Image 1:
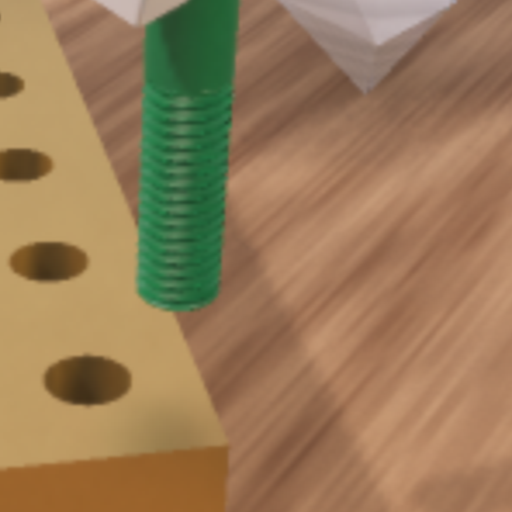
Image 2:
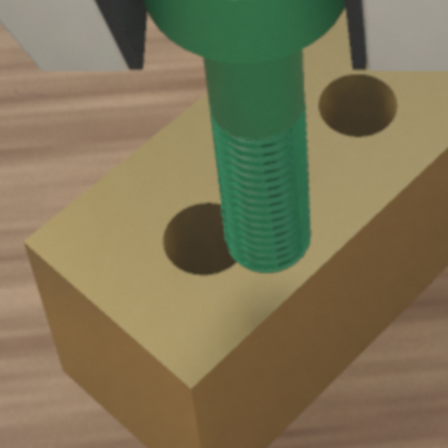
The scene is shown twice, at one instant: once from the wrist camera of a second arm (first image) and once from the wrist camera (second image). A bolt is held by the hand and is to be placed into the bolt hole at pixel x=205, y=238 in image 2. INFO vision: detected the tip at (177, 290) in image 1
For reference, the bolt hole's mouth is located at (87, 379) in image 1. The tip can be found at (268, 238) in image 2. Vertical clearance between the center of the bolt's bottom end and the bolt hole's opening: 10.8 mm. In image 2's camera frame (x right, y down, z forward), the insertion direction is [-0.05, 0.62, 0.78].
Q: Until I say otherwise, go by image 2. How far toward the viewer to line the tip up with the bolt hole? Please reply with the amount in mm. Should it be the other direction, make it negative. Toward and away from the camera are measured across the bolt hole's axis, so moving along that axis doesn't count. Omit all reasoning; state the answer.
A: -7.6

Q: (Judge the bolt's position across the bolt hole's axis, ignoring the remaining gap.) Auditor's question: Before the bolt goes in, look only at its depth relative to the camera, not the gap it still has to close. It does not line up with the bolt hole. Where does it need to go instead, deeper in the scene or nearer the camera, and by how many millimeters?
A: Deeper in the scene, 7.6 mm

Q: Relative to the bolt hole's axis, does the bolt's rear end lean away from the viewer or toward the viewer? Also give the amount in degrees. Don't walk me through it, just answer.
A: toward, 1°

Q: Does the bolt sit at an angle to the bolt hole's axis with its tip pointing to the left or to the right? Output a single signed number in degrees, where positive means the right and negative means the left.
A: 1
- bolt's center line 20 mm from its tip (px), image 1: (185, 134)
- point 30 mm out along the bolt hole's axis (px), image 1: (89, 150)
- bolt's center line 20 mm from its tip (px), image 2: (260, 140)
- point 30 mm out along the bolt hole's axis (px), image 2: (188, 91)
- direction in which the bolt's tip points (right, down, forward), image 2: [-0.04, 0.61, 0.79]
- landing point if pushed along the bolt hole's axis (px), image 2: (271, 285)
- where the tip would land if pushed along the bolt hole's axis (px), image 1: (174, 368)

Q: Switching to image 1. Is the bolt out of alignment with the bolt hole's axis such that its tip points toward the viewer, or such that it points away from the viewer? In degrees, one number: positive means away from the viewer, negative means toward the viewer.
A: 1

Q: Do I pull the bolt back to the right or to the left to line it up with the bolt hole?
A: left

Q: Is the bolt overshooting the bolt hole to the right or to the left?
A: right
